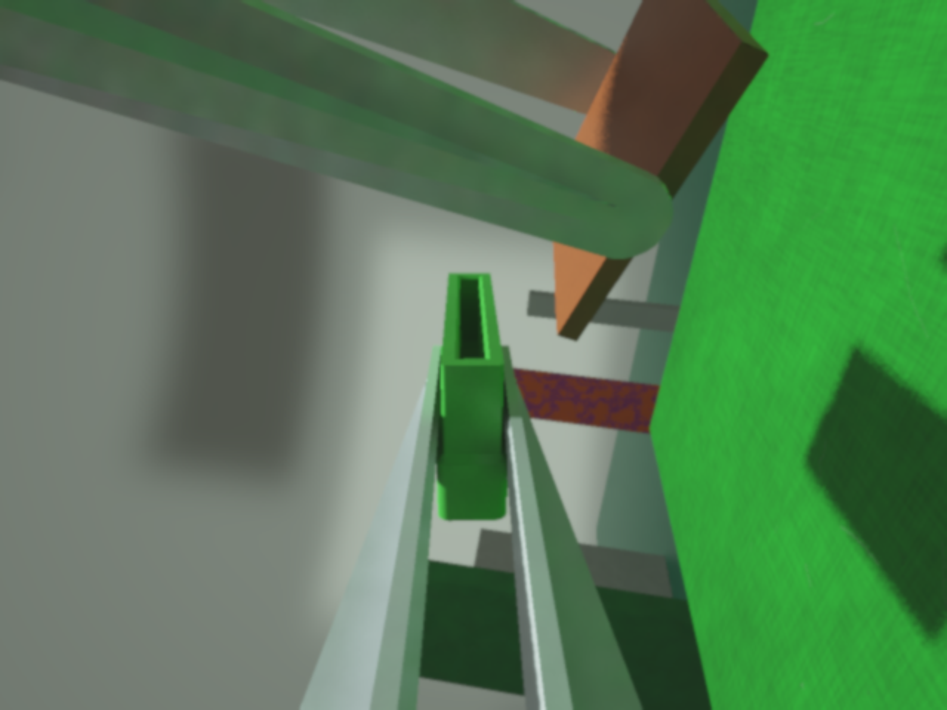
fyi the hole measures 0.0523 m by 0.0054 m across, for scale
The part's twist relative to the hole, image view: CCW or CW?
CW
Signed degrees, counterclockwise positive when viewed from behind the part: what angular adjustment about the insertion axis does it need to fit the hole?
+2
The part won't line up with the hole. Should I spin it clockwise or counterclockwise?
Spin it 2° counterclockwise.
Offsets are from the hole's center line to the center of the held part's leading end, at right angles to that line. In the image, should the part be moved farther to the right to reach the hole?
No
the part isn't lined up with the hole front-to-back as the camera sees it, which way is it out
forward, toward the camera
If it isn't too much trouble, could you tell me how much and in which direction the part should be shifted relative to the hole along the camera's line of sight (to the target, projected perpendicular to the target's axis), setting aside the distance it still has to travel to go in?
9.9 mm away from the camera
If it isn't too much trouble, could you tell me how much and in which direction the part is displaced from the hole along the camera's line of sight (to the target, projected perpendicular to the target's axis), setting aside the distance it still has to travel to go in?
9.9 mm toward the camera
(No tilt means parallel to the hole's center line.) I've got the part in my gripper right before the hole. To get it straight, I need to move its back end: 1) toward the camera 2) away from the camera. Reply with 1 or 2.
2
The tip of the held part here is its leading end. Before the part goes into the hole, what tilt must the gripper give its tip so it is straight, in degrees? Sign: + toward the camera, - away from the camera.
+20°
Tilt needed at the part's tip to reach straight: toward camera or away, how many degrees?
Toward, 20°
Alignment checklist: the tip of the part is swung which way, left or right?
left
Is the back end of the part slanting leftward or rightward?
It slants rightward.
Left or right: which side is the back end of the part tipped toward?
Right
